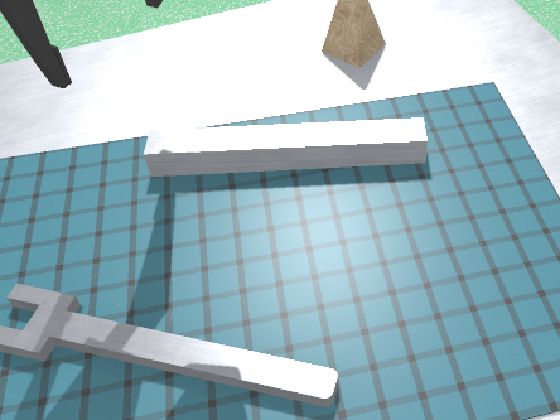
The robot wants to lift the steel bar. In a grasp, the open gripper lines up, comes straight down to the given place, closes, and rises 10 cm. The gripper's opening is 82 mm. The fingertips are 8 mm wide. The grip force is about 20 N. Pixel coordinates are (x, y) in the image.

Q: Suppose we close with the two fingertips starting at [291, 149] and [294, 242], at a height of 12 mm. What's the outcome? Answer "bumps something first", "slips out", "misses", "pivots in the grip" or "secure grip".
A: bumps something first
